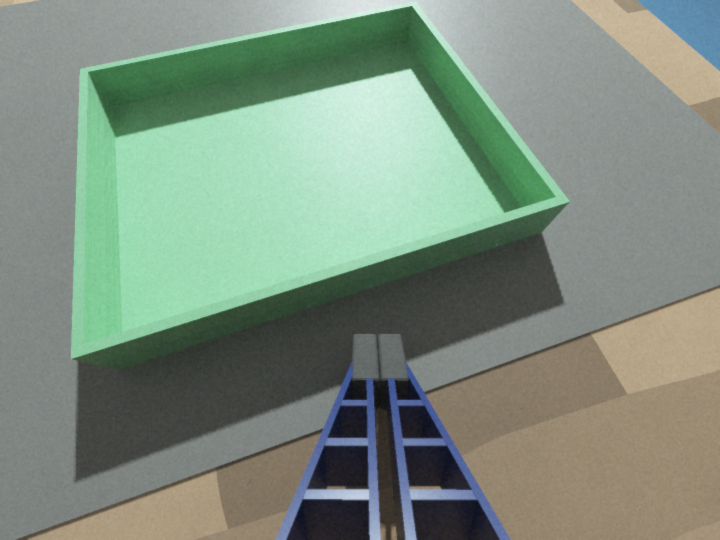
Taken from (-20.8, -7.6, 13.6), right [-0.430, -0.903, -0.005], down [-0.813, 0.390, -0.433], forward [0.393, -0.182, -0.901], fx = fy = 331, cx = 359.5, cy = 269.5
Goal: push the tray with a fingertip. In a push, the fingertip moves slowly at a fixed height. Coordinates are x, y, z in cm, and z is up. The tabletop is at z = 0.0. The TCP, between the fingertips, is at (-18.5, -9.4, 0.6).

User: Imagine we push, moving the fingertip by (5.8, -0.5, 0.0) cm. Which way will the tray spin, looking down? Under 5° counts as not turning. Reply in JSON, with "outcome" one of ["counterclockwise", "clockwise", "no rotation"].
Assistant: {"outcome": "no rotation"}

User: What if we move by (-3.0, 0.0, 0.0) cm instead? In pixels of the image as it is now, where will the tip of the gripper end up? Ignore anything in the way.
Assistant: (414, 423)

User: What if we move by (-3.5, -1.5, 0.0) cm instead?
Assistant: (457, 417)

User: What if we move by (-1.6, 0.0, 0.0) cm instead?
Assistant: (396, 386)
